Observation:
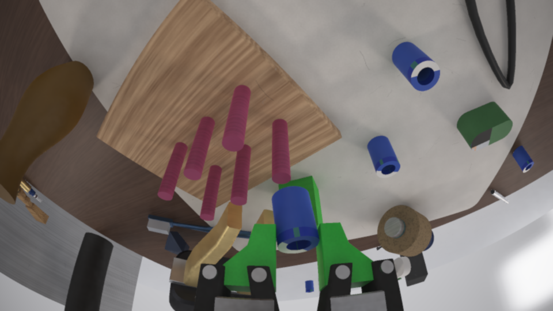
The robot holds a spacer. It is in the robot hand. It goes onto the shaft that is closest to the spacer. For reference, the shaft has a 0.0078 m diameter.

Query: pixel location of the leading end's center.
(290, 197)
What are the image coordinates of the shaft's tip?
(281, 178)
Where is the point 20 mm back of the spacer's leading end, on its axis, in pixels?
(298, 242)
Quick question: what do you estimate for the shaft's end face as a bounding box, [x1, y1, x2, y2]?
[271, 172, 290, 184]
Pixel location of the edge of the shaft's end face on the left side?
(271, 178)
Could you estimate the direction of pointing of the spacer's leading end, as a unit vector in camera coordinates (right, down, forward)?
[-0.11, -0.70, 0.70]
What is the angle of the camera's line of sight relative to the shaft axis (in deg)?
52°
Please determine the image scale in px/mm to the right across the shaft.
2.5
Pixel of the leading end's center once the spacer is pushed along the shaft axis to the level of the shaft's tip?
(289, 182)
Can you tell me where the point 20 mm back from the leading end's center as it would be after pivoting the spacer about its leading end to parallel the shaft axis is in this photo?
(292, 243)
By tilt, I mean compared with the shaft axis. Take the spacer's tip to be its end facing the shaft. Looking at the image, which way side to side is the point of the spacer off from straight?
Left
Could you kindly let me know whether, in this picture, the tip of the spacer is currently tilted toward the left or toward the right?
The tip is tilted toward the left.
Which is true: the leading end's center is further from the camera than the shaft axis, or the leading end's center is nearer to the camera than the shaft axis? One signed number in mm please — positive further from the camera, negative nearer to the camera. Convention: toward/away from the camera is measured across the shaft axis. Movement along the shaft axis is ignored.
3
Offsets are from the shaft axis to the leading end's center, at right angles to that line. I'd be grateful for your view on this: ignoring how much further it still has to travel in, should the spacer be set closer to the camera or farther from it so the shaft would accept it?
closer
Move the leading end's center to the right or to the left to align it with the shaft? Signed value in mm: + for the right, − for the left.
-3
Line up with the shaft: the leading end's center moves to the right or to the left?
Left
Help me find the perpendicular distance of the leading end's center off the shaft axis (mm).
4 mm
